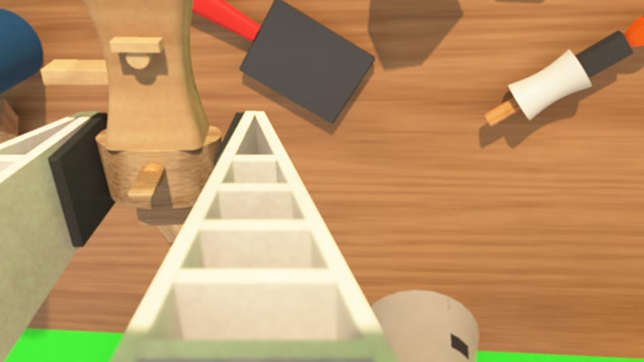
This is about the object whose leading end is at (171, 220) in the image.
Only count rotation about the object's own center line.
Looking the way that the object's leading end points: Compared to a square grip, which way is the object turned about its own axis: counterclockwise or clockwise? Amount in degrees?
Counterclockwise, 5.3°
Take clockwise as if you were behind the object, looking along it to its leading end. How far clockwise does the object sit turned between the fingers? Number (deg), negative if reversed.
-5.3
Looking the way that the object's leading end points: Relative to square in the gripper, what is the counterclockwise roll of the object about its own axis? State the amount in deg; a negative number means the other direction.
+5.3
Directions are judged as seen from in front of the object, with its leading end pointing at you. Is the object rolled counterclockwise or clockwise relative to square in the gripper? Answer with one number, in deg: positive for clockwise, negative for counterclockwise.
+5.3
